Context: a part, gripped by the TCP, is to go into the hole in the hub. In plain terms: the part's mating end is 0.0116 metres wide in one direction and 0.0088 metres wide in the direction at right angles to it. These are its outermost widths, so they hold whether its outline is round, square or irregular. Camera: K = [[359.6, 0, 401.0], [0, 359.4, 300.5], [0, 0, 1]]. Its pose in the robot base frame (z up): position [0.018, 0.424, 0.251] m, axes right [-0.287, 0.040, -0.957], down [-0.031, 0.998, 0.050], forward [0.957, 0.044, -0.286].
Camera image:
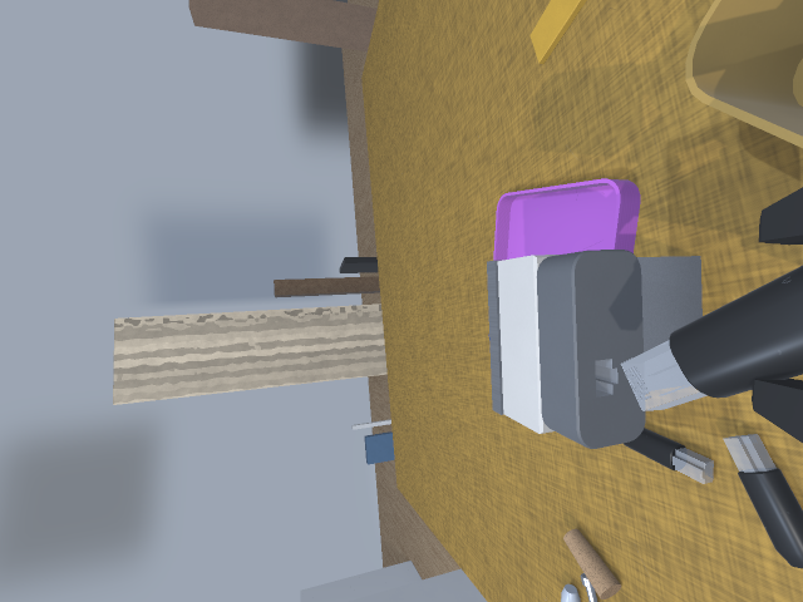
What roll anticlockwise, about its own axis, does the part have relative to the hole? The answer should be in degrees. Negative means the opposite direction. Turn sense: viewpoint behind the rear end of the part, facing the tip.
-5

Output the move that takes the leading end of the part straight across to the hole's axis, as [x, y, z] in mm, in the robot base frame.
[-0.1, 5.6, -16.6]

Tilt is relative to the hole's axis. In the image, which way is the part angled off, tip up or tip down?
Tip down

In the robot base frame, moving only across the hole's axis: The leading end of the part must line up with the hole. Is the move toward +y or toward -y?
+y

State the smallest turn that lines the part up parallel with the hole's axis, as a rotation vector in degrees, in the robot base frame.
[0, 3, -32]

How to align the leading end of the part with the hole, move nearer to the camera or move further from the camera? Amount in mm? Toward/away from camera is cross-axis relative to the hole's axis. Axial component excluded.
Further, 17.5 mm

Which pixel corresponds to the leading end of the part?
[640, 386]

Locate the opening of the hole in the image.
[604, 377]

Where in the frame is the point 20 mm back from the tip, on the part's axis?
[722, 353]

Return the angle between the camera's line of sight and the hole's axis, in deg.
47°

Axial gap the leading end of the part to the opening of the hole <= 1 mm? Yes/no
No

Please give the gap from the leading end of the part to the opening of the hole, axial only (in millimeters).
27.0 mm

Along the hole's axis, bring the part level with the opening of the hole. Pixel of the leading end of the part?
[561, 366]

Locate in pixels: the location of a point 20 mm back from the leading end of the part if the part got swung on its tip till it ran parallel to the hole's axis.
[738, 411]

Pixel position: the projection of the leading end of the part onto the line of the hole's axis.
[691, 400]
